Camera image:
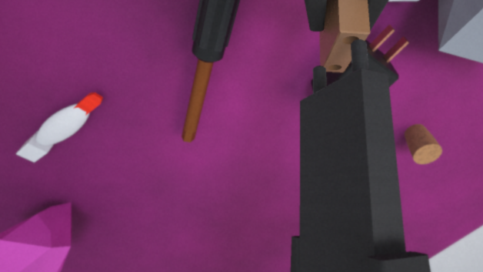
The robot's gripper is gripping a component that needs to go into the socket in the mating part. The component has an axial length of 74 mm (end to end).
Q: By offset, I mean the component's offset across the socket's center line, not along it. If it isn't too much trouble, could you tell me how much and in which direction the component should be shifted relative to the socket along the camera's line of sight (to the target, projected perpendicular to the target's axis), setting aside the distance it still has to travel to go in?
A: 5.5 mm away from the camera

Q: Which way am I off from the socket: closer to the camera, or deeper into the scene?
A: Closer to the camera.

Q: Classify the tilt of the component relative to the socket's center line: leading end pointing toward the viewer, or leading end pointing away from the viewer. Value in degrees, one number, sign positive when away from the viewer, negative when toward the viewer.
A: 0

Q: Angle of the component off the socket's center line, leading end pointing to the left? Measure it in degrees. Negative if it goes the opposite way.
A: 0

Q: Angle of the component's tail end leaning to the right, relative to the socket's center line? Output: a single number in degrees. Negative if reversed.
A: 0

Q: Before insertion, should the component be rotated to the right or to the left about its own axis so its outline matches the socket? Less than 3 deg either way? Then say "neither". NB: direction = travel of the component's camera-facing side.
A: Left

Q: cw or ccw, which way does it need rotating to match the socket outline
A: ccw

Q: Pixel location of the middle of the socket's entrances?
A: (342,55)

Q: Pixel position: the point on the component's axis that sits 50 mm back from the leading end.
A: (345,238)

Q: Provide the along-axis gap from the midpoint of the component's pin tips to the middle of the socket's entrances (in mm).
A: 2.7 mm

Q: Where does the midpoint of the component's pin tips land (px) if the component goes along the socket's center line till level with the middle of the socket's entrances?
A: (336,47)

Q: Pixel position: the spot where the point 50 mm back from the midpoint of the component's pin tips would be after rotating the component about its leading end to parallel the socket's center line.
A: (345,238)

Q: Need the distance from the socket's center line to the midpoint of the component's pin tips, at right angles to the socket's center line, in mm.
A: 5.8 mm
